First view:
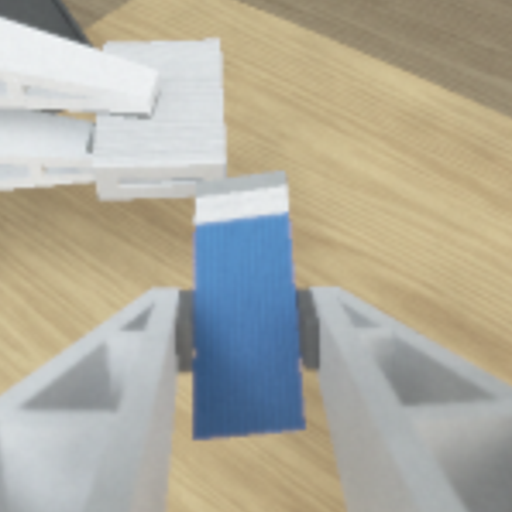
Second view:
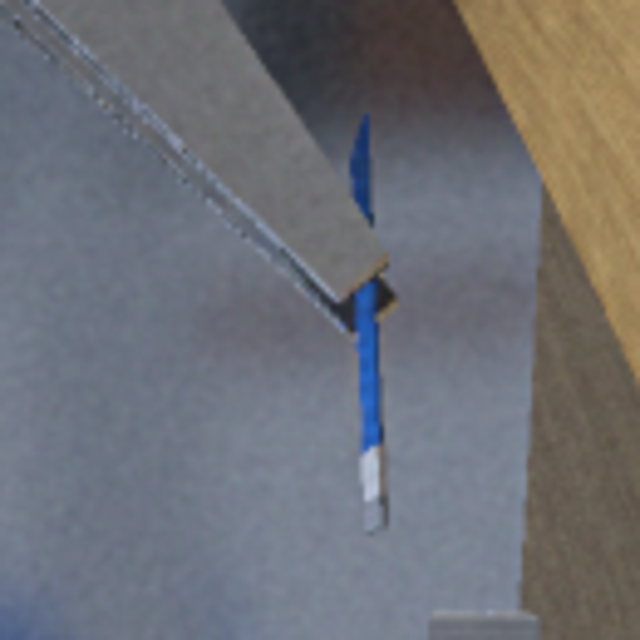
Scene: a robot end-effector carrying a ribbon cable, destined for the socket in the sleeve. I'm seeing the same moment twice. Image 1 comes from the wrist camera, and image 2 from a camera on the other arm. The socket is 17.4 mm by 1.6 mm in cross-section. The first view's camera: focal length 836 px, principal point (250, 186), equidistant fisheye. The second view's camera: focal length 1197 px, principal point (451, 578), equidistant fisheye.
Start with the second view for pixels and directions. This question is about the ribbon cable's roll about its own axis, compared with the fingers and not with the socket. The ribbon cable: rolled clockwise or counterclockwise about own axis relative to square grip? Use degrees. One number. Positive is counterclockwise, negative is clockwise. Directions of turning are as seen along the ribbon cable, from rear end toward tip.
11
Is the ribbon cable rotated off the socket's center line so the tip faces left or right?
Right
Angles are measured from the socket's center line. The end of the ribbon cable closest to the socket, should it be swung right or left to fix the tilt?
It should be swung left.
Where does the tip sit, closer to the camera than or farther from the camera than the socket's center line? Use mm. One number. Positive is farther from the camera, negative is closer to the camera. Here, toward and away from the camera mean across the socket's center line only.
16
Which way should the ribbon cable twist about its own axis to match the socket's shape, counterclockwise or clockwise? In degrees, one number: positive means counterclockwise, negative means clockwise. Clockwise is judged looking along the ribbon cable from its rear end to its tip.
-11
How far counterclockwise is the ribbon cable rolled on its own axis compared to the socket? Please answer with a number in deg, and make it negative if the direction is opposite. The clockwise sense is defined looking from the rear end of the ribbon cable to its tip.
11
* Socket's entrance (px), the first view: (160, 182)
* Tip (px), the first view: (240, 178)
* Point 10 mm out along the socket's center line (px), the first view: (159, 220)
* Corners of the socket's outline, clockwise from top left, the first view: (117, 181), (202, 178), (202, 183), (118, 185)
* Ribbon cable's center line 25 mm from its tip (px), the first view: (244, 287)
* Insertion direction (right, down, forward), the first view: [-0.06, -0.77, 0.64]
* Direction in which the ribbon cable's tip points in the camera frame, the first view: [-0.03, -0.73, 0.68]
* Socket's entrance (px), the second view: (480, 613)
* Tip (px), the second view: (376, 529)
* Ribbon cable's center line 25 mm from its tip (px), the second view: (367, 335)
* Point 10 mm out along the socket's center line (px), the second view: (480, 524)
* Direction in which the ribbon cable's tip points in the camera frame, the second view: [0.05, 1.00, 0.01]
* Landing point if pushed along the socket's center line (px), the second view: (376, 612)
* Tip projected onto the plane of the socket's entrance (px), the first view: (238, 137)
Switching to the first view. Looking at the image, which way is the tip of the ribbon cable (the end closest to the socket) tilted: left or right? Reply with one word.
right
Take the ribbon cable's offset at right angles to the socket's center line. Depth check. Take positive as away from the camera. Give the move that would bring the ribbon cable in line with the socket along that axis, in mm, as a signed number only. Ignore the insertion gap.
+13
